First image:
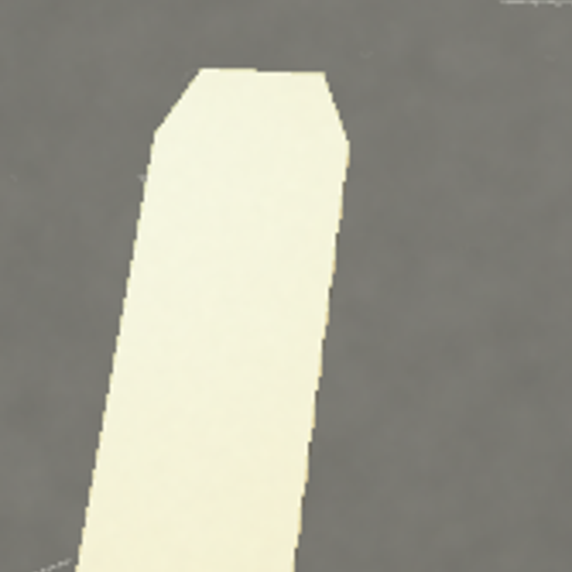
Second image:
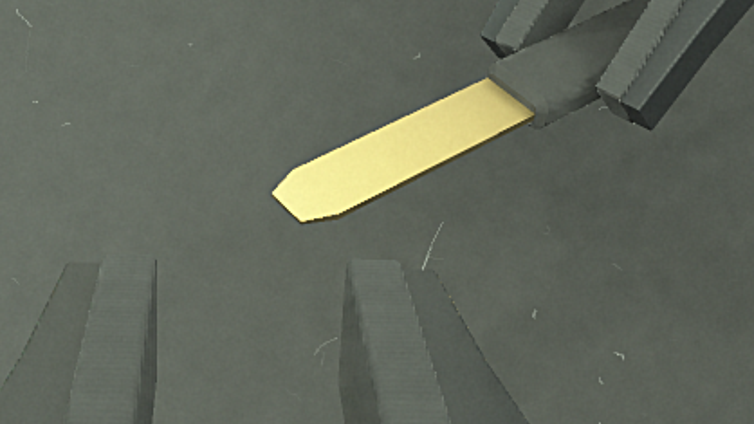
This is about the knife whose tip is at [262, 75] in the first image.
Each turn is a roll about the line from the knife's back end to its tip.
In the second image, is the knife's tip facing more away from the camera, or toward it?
Toward

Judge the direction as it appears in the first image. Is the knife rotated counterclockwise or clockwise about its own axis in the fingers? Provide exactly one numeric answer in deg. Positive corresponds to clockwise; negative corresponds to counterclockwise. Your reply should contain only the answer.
-6.0

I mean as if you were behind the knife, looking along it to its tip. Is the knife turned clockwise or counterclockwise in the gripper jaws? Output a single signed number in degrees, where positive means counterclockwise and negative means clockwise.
6.0

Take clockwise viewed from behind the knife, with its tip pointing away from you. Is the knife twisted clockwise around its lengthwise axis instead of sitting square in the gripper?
No

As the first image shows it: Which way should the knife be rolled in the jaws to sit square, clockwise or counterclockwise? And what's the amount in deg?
6.0 degrees clockwise
